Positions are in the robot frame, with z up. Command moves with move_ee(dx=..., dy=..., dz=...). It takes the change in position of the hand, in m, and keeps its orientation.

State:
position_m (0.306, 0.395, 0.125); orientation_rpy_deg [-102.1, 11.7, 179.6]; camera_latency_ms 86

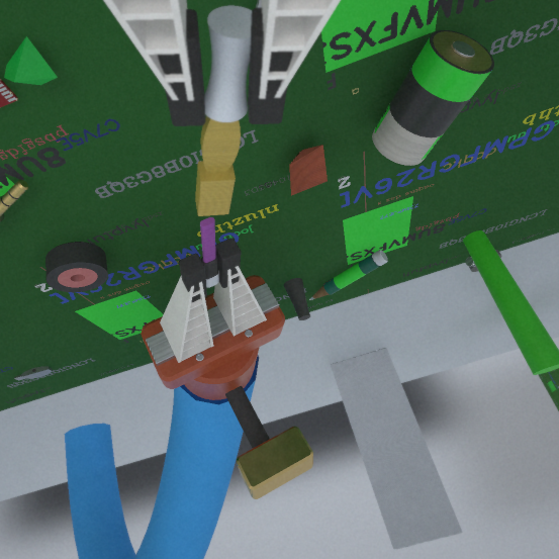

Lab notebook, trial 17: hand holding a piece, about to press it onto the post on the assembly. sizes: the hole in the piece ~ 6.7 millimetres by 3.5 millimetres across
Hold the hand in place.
move_ee(dx=0.000, dy=0.000, dz=0.000)
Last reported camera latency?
86 ms
